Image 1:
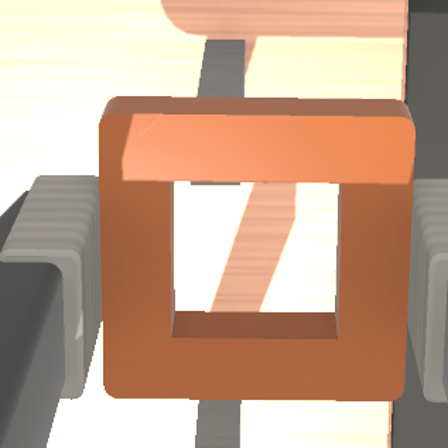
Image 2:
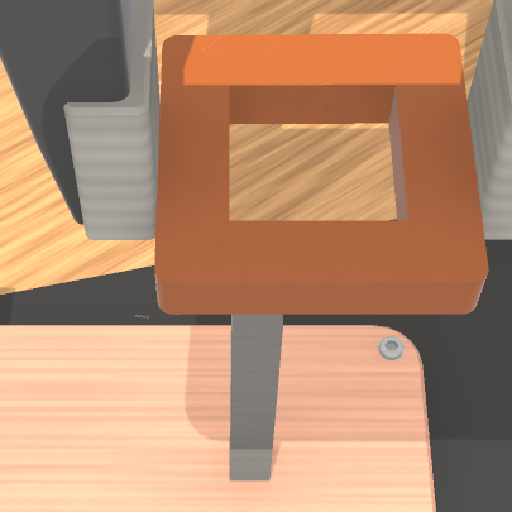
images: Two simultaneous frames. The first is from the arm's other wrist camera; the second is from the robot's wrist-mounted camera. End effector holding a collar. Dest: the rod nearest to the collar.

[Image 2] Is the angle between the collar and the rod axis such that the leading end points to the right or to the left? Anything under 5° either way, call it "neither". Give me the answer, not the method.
neither

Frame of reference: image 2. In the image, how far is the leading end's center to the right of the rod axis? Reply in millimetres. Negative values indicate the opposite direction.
5

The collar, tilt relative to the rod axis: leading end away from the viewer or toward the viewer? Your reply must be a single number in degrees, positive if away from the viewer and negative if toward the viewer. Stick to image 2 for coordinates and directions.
0
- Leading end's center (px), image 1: (255, 237)
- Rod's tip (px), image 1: (215, 162)
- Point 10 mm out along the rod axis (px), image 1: (212, 190)
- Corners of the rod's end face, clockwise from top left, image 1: (189, 138), (240, 138), (240, 186), (190, 185)
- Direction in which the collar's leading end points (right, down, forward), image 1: [0.00, -0.25, 0.97]
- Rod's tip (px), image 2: (257, 303)
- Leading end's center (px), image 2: (311, 187)
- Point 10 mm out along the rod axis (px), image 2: (259, 260)
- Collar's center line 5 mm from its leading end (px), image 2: (314, 159)
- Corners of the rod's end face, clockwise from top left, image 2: (231, 282), (282, 282), (283, 325), (231, 325)
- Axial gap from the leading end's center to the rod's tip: 24 mm
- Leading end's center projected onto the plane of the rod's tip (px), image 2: (299, 303)
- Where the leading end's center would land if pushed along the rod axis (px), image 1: (256, 162)
